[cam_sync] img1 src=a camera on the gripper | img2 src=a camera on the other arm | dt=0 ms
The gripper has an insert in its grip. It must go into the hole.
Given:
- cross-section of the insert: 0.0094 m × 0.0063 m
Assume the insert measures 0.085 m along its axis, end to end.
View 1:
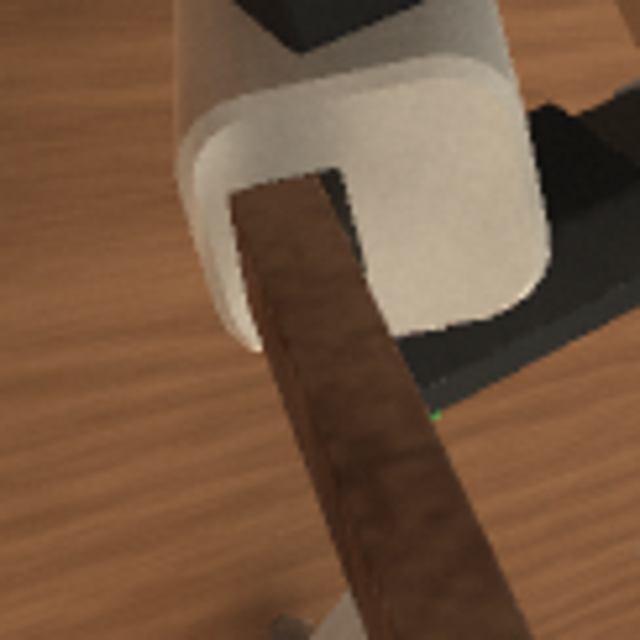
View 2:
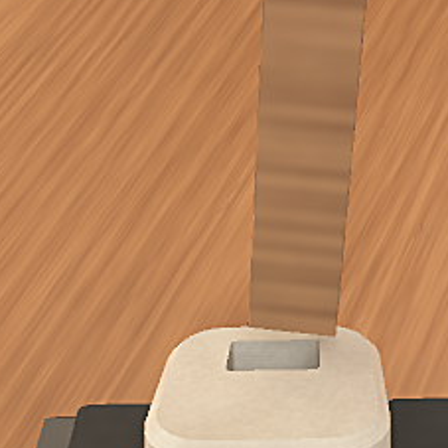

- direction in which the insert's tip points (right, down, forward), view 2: [-0.07, 0.94, 0.34]
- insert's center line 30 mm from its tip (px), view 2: (312, 50)

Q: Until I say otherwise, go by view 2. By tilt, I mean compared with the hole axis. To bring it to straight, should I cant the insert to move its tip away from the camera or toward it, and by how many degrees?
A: Tip toward the camera, 10°
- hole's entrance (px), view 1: (308, 232)
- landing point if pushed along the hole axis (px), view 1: (280, 211)

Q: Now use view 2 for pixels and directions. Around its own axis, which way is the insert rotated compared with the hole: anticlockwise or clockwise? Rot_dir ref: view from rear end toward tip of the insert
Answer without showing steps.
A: clockwise

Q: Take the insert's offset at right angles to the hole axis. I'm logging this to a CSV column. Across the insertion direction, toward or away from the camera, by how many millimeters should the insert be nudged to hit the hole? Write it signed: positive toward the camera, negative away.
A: 1.4

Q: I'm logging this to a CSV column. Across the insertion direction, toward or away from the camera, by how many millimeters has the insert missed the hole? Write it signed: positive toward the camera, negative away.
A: -1.4
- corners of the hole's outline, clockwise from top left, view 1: (245, 187), (340, 166), (368, 276), (277, 297)
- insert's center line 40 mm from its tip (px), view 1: (419, 574)
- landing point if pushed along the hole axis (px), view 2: (295, 347)
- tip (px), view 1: (282, 241)

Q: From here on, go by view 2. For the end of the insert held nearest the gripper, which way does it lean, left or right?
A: right

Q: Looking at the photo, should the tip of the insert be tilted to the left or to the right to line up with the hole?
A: To the right.
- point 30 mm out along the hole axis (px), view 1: (332, 511)

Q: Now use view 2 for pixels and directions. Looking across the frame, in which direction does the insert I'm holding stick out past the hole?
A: To the right.
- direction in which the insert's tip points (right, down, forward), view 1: [-0.35, -0.38, 0.86]
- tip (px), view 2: (294, 314)
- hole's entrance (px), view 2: (273, 354)
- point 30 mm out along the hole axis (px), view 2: (265, 79)
